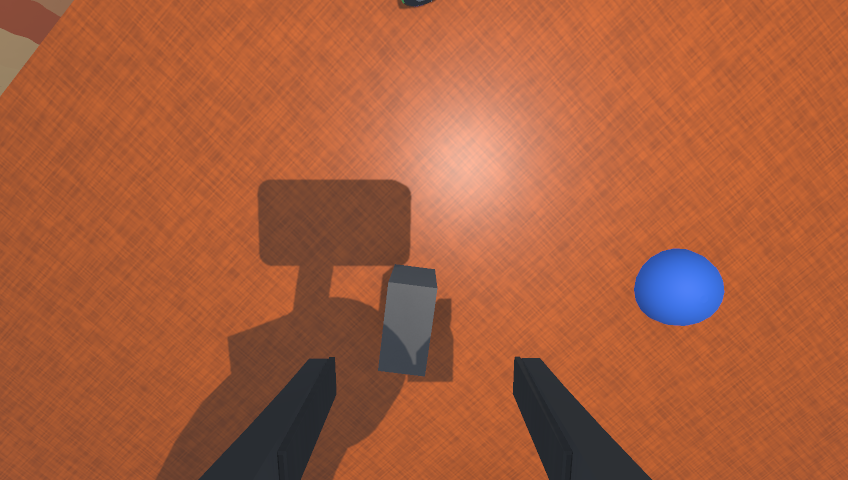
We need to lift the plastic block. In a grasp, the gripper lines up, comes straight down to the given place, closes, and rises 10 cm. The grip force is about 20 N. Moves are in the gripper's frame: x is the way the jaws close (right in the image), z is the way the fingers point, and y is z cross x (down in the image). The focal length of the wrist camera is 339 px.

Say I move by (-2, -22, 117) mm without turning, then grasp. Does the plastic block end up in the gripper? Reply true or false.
false

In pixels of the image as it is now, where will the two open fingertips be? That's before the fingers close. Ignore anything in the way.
(376, 247) and (466, 247)

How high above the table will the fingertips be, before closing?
22 mm
